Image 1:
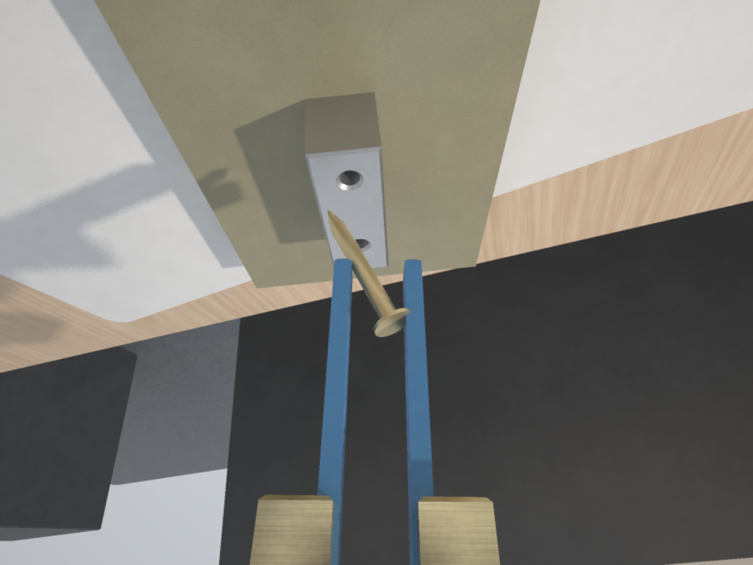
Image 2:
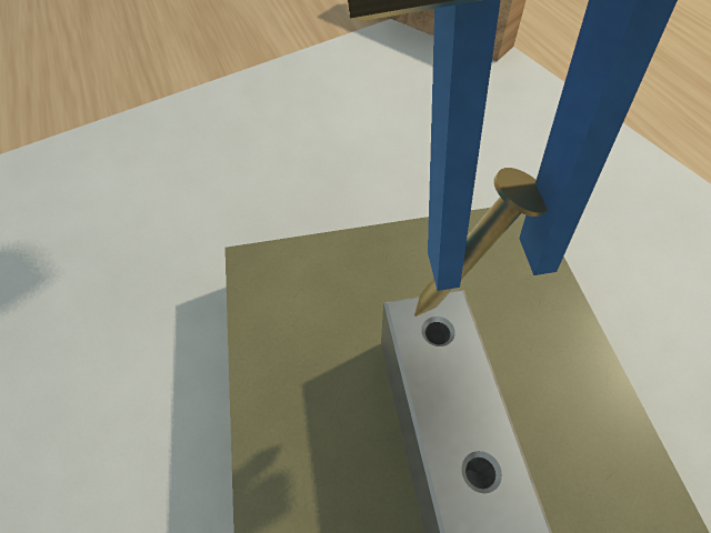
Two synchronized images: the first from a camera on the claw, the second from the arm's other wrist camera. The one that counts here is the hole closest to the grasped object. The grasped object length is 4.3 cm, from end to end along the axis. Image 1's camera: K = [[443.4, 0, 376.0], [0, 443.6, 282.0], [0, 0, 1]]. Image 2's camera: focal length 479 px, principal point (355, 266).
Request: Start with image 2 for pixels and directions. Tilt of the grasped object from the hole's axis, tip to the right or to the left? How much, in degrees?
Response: 19° left
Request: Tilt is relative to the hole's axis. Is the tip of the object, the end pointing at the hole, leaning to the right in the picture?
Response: No
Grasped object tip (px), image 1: (328, 210)
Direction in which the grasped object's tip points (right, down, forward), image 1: [-0.44, -0.75, 0.49]
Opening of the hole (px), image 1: (349, 180)
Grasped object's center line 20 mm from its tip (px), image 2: (456, 267)
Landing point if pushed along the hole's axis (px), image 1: (327, 183)
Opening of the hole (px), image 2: (438, 331)
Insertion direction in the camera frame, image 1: [-0.08, -0.85, 0.52]
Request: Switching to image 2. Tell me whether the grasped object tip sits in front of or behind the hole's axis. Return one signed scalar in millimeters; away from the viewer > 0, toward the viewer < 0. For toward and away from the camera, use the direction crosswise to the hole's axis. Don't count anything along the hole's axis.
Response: -3.4
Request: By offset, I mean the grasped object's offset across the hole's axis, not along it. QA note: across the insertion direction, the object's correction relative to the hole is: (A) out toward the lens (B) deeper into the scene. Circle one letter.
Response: B
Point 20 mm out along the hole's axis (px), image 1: (353, 229)
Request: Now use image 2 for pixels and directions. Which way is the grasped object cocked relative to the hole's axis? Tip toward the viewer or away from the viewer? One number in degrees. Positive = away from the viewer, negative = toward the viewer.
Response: -10
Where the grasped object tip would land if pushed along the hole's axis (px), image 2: (411, 336)
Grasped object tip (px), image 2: (415, 315)
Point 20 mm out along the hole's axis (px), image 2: (449, 291)
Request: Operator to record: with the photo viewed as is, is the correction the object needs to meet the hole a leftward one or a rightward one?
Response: Rightward
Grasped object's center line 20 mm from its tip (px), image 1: (355, 258)
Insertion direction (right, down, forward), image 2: [0.02, 0.57, 0.82]
